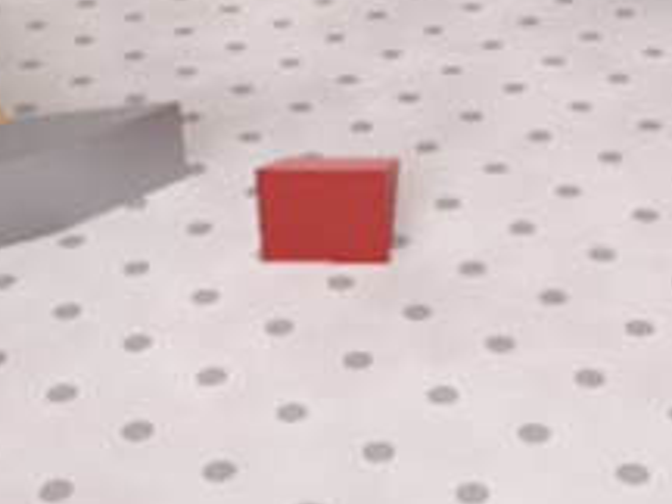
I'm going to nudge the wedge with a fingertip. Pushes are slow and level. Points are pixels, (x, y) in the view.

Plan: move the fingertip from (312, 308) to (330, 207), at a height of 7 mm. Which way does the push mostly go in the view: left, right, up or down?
up

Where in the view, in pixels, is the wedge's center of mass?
(330, 195)

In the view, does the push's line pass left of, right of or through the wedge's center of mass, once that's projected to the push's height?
Through it

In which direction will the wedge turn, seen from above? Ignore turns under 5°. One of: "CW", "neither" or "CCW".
neither
